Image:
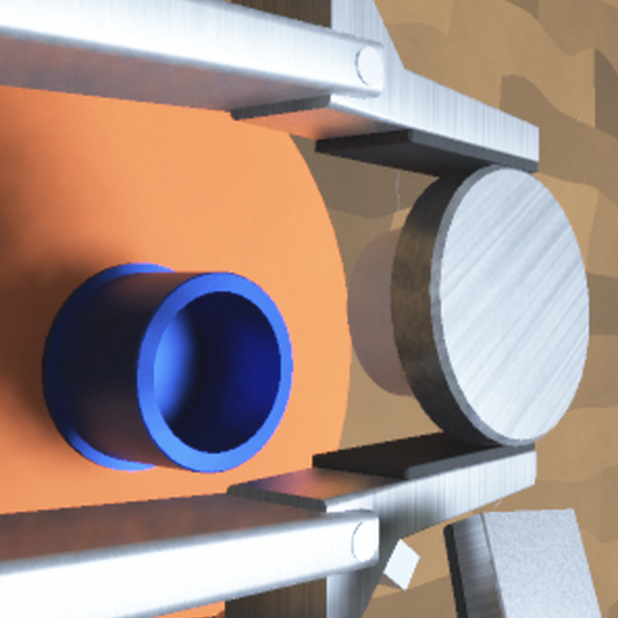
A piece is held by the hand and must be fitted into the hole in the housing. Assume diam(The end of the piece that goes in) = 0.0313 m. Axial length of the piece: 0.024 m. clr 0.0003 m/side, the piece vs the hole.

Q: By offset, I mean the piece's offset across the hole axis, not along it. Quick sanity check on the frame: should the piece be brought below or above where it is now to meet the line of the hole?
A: Below

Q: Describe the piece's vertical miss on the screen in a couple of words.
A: Too far up

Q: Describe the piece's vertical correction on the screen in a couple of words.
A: Move it down

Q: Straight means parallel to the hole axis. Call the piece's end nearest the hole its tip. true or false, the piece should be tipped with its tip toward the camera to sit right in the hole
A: true

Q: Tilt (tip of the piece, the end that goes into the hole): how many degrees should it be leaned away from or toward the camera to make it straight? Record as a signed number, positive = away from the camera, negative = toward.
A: -2°

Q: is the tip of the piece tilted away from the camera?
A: yes

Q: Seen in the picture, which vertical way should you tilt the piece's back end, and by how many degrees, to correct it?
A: Down, 4°
